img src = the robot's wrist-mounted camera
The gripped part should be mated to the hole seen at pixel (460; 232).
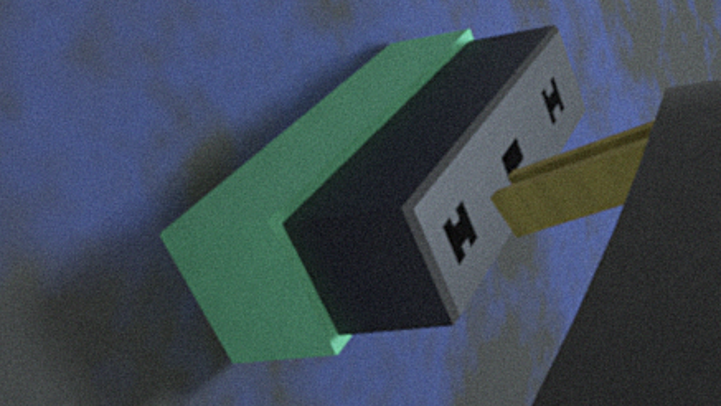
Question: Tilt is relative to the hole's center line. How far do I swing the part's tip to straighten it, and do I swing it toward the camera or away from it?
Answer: 14°, toward the camera
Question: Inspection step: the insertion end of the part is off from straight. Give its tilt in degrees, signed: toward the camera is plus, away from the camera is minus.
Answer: -14°
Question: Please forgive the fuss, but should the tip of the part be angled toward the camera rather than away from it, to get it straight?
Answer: Yes
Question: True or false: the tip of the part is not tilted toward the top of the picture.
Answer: True
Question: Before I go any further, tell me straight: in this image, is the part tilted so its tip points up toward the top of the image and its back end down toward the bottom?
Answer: No
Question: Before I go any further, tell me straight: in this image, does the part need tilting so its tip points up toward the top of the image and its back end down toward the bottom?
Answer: Yes
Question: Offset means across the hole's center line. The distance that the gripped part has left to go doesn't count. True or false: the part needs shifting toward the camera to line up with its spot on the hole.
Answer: False
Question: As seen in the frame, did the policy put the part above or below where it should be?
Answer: Above
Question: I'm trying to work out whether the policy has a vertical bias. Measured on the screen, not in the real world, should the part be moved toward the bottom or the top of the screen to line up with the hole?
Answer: Bottom
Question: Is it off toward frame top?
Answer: Yes
